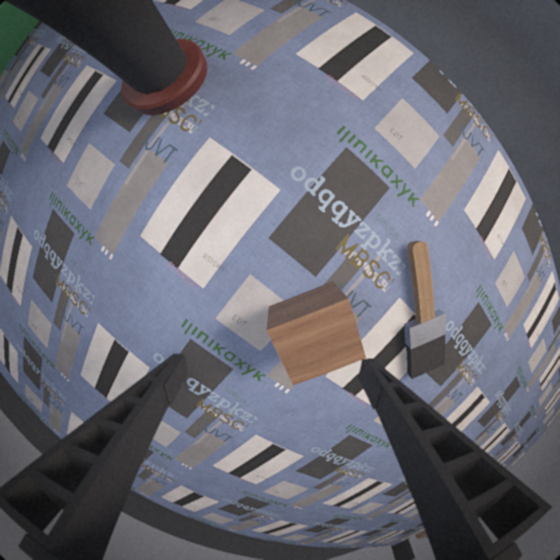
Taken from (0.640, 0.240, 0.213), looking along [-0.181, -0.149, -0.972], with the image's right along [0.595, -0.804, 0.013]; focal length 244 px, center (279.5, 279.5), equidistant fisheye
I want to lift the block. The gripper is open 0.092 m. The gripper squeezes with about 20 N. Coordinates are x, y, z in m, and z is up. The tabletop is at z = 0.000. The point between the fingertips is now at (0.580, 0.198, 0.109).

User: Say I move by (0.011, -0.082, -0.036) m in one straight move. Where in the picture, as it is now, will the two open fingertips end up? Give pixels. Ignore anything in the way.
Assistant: (311, 383) and (420, 374)

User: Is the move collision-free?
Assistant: Yes

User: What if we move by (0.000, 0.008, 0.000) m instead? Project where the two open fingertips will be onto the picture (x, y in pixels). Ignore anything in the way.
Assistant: (174, 355) and (349, 362)

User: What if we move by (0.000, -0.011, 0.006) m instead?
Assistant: (201, 381) and (376, 381)

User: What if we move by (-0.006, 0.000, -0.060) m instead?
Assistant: (208, 327) and (330, 330)

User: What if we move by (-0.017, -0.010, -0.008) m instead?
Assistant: (192, 383) and (346, 387)

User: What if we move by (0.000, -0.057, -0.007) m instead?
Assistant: (273, 406) and (410, 396)

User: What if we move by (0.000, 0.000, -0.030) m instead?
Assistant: (201, 339) and (345, 342)

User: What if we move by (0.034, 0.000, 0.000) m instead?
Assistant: (217, 319) and (401, 320)

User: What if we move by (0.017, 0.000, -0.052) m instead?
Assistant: (222, 307) and (353, 310)
